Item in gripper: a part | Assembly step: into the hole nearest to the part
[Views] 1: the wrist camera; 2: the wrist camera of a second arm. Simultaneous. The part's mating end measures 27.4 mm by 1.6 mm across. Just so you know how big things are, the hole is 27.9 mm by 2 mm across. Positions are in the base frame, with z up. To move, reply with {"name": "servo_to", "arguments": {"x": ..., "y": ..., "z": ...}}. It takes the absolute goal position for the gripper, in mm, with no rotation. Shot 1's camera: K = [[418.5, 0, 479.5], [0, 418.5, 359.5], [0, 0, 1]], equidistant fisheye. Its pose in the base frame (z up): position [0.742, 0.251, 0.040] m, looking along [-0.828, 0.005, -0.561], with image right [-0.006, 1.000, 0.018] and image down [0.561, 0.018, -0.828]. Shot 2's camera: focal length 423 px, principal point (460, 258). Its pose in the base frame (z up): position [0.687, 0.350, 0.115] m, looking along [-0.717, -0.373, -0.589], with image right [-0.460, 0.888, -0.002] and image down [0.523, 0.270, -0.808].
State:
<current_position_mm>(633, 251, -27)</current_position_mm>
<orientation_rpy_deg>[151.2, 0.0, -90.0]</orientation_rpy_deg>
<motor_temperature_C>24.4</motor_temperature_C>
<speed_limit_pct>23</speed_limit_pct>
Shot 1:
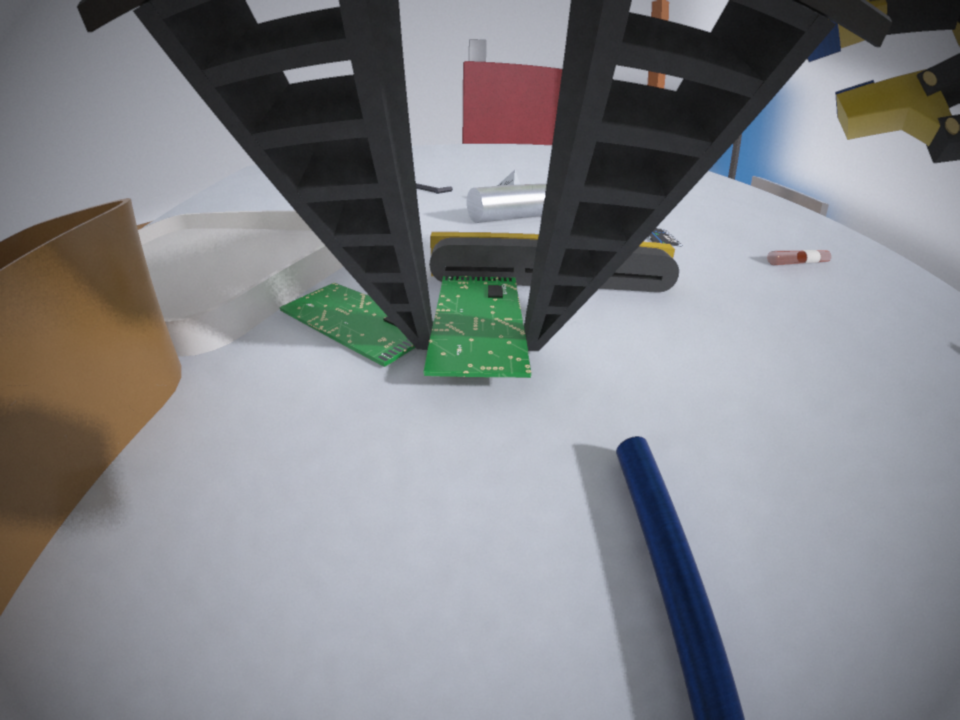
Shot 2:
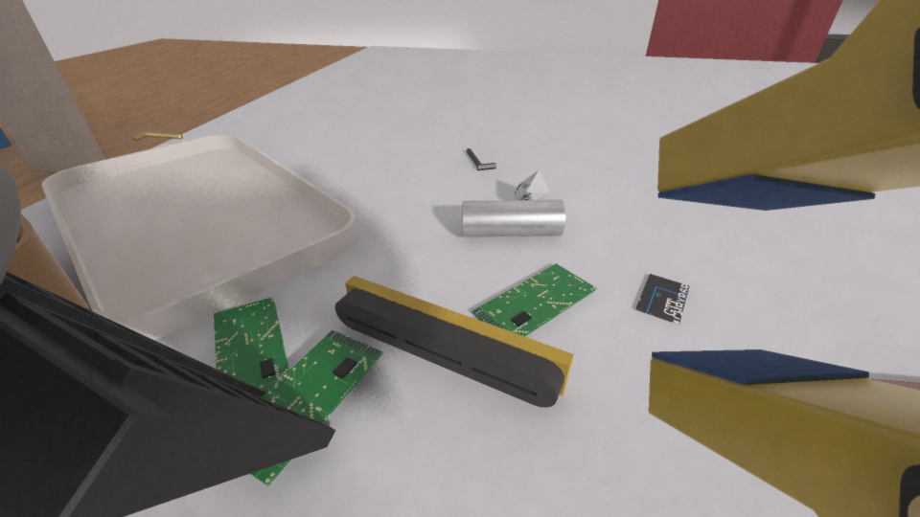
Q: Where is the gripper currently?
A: (633, 251, -27)
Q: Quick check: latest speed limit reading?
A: 23%
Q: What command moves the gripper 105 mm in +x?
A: {"name": "servo_to", "arguments": {"x": 738, "y": 251, "z": -27}}
